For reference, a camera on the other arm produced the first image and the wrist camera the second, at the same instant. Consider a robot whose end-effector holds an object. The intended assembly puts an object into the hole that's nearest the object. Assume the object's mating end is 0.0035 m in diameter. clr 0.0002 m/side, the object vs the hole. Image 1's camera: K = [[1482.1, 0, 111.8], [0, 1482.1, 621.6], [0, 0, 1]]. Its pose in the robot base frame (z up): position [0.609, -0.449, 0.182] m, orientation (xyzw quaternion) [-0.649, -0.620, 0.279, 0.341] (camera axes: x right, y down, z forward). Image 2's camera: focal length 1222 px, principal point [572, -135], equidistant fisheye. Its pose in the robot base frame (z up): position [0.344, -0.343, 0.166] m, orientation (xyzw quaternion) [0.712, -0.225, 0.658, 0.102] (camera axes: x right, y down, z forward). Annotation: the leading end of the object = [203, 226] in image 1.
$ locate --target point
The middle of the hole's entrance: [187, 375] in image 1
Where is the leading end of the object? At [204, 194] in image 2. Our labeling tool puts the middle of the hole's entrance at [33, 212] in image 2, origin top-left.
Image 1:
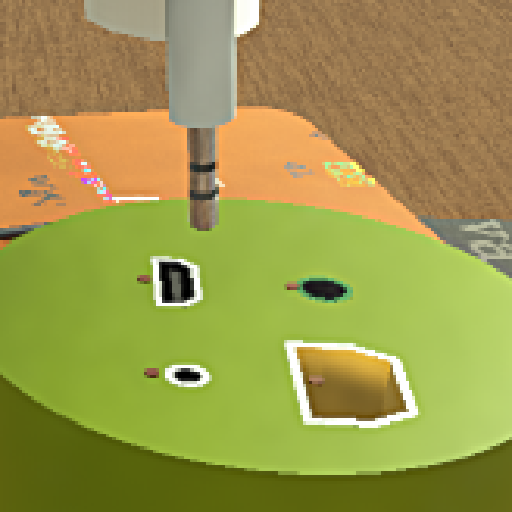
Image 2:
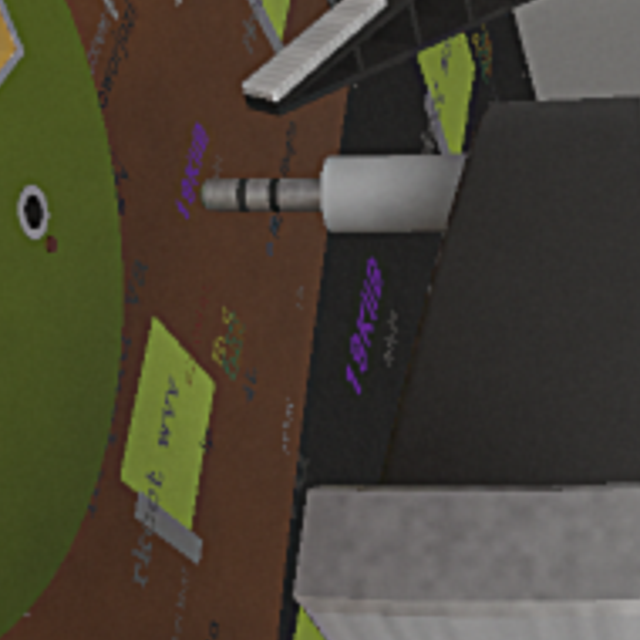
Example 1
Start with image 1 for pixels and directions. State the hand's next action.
Tilt the object's tail end 6.4° right and 2.5° farther from the camera, pivoting on its tip. Move the object 1.3 mm farther from the camera. Then push it straight in.

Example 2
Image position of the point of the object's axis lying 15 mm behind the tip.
[202, 106]

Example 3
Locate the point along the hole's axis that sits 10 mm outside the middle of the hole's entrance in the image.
[194, 307]

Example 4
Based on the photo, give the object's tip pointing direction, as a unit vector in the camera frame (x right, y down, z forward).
[0.05, 0.77, 0.64]

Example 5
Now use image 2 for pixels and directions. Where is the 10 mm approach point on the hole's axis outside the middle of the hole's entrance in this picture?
[108, 208]

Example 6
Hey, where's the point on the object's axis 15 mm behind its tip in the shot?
[340, 194]

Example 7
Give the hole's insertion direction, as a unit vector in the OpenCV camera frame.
[-0.98, 0.15, 0.11]

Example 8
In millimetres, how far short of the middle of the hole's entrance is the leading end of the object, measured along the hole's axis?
21.5 mm

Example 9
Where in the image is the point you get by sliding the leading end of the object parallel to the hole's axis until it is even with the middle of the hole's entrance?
[37, 204]

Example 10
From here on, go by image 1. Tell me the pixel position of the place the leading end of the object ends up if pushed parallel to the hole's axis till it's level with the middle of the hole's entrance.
[187, 380]

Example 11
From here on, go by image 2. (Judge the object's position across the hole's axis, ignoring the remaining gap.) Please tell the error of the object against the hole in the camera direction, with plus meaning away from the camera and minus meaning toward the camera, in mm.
+1.1 mm

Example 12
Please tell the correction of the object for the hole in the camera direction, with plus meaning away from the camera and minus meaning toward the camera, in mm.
-1.1 mm
